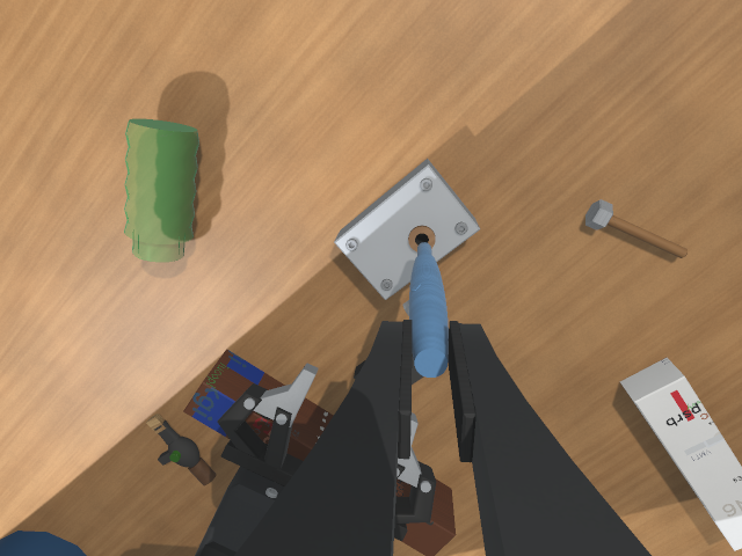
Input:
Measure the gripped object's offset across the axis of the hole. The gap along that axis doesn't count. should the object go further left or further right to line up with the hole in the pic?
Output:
further left

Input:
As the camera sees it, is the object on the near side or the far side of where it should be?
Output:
the near side

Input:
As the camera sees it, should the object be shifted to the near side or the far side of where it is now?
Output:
the far side
